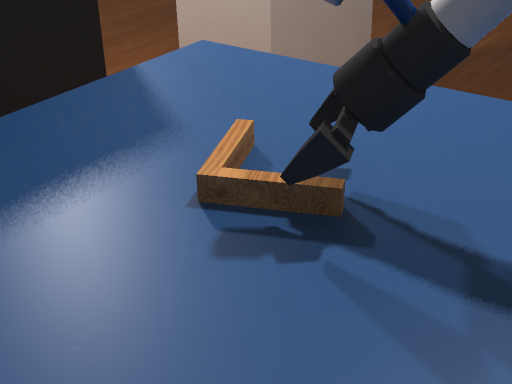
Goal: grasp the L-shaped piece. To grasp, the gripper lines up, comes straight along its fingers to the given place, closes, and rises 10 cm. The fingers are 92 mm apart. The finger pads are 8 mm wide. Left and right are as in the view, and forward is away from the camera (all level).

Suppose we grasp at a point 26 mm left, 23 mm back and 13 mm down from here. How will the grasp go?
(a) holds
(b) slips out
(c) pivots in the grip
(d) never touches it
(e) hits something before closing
a
